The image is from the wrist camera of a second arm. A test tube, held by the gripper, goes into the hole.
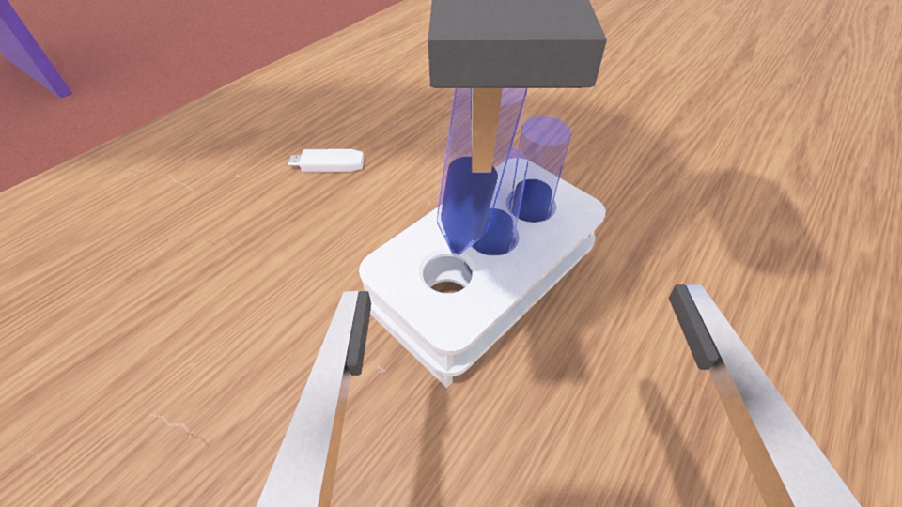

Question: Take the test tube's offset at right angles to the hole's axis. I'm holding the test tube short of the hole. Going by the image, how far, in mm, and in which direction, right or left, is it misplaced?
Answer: 3 mm, right
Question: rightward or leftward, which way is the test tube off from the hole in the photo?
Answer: rightward
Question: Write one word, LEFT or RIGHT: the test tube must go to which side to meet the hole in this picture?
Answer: LEFT
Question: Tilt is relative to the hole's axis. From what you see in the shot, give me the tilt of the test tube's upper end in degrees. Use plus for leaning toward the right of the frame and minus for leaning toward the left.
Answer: 6.4°
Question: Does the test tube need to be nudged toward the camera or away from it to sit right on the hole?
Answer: Toward it
